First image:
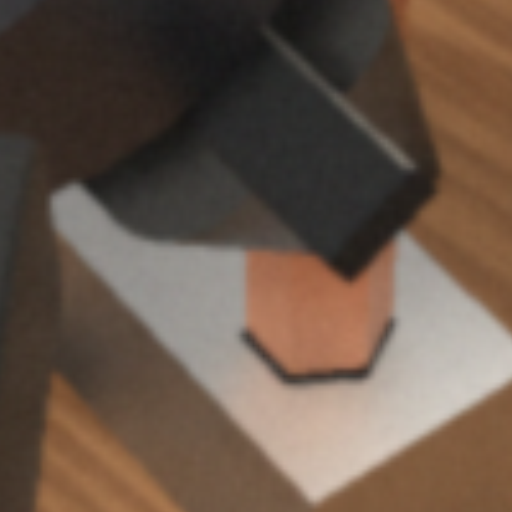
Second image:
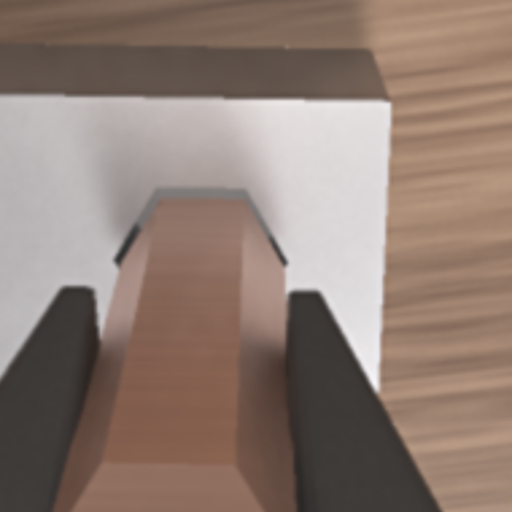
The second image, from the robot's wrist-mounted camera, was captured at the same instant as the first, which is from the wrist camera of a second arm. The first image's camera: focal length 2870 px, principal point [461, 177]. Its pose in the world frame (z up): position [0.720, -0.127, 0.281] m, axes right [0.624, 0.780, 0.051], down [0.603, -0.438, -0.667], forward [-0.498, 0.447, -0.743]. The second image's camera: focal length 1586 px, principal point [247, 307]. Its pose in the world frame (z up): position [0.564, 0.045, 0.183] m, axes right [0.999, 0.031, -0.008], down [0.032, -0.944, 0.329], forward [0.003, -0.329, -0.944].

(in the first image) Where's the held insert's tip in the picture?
[319, 320]
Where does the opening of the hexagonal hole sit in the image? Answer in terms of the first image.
[318, 329]
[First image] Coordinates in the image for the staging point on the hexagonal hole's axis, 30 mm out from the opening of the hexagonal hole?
[322, 149]
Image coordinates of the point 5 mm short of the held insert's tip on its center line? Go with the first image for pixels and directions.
[320, 291]
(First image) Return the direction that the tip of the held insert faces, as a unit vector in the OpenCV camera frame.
[-0.05, 0.67, 0.74]
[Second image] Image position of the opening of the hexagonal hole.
[200, 261]
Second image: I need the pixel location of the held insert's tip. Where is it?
[202, 267]
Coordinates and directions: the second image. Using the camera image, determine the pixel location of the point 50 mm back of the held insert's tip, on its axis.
[177, 484]
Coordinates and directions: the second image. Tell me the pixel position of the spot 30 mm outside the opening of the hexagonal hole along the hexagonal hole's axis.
[187, 369]
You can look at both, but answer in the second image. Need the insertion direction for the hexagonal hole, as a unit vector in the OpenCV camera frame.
[0.01, -0.33, 0.94]
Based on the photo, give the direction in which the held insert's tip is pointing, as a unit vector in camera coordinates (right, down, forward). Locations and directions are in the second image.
[0.01, -0.33, 0.94]
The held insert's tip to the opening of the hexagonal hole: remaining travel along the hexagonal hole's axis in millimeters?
1.9 mm
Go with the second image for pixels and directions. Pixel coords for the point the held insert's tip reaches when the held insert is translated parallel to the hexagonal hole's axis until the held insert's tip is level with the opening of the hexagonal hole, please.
[203, 261]
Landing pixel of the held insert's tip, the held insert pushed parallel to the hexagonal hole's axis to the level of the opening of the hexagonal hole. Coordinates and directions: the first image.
[319, 331]
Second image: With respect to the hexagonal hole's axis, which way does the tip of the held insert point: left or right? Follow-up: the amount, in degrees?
0°
